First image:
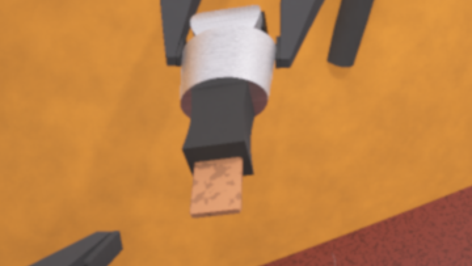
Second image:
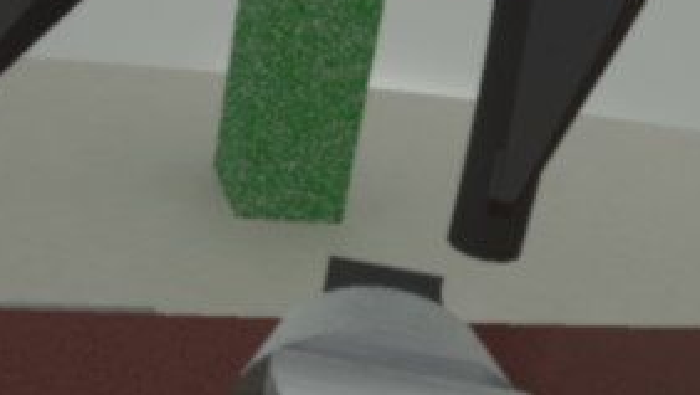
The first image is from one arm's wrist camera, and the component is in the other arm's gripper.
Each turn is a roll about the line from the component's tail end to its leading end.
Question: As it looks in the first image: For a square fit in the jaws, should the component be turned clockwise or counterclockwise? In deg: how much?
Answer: 10° clockwise
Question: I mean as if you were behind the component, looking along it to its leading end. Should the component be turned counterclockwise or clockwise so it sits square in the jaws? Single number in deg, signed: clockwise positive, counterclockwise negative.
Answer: -10
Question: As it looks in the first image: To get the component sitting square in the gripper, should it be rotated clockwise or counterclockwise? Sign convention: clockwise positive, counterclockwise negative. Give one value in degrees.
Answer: 10
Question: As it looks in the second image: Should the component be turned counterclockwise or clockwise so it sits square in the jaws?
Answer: counterclockwise
